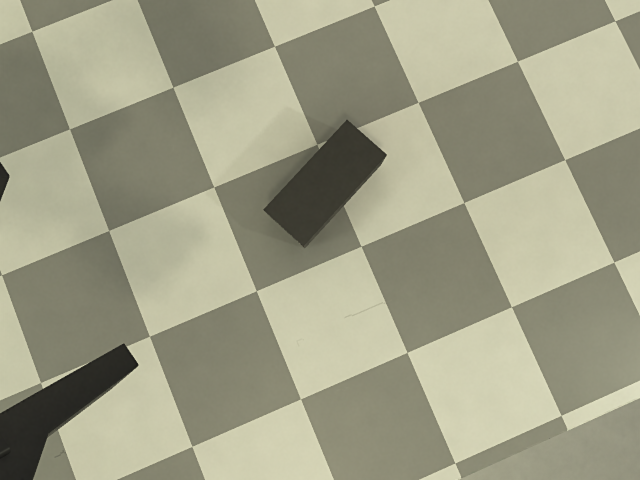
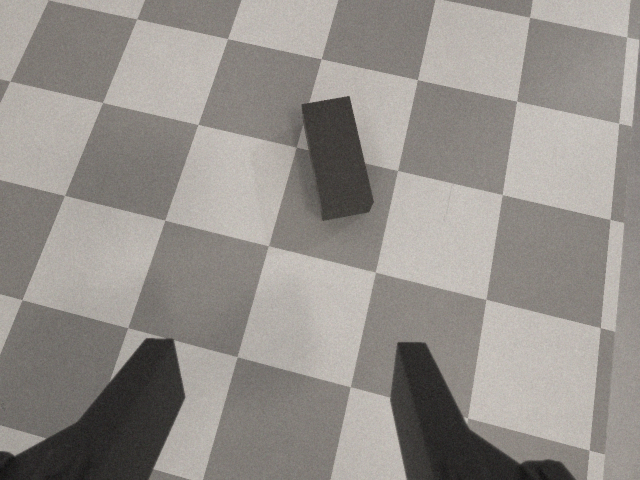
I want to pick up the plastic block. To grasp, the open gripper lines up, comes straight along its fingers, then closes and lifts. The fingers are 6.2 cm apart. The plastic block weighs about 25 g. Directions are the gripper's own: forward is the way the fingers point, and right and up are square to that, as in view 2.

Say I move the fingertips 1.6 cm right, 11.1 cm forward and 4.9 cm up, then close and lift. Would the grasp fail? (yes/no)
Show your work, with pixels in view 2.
Open fingertips: (276, 142) and (394, 143)
Their height above the table: 1.1 cm
Way in: clear.
The fingers overlap it by 1.7 cm from their tips.
Width at the pads: 2.5 cm
Once gripped, the pads press on it head-on.
Weight: about 25 g
Center of mass: (335, 159)
The pads can hold that.
Answer: no

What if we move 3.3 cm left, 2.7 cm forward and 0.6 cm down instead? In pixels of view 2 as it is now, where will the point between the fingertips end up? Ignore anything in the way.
(203, 327)

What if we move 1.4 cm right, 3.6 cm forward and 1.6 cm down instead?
(331, 335)

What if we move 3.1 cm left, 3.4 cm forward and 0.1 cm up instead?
(212, 301)

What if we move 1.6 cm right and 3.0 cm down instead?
(338, 441)

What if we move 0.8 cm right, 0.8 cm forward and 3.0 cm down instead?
(314, 420)

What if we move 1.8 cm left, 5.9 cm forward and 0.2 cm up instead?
(258, 267)

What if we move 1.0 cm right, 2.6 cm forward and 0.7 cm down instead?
(321, 334)
